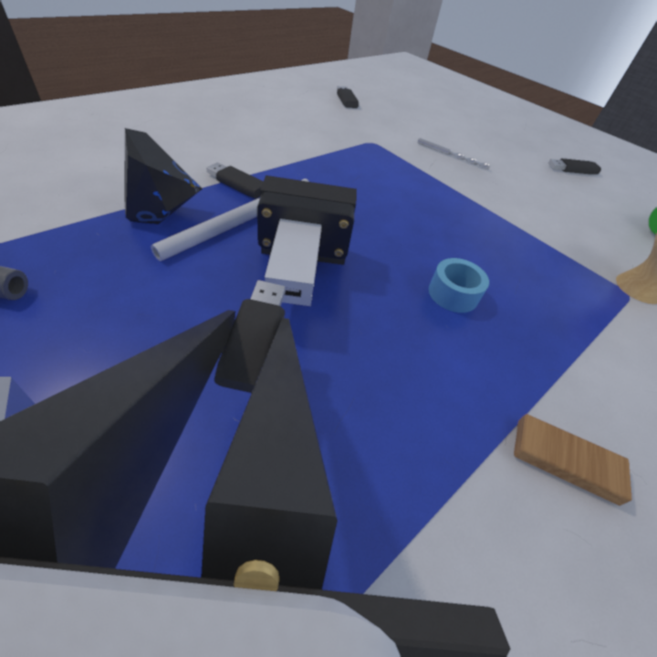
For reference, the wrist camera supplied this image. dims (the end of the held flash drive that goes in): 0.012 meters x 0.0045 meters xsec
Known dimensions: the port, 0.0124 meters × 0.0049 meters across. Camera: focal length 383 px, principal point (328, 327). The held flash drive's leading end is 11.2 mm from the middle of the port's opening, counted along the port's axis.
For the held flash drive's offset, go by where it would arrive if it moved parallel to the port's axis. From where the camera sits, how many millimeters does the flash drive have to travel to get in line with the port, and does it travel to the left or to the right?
8 mm, to the right
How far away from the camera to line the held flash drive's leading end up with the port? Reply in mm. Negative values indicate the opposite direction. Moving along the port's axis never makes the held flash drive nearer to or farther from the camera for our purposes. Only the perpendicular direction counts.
12
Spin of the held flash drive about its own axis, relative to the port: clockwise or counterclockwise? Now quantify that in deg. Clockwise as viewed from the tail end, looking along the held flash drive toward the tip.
1° clockwise
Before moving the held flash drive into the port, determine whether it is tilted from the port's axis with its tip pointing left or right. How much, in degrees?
5° right
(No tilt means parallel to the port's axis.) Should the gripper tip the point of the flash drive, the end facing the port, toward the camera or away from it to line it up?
Away from it
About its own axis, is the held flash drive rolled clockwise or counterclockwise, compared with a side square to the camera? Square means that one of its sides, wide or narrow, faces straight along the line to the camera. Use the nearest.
counterclockwise
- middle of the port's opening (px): (288, 292)
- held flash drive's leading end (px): (271, 286)
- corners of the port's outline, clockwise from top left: (275, 286), (301, 290), (301, 297), (275, 293)
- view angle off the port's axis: 44°
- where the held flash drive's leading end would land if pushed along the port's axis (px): (275, 269)
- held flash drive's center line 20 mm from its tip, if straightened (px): (263, 320)
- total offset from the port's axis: 14 mm
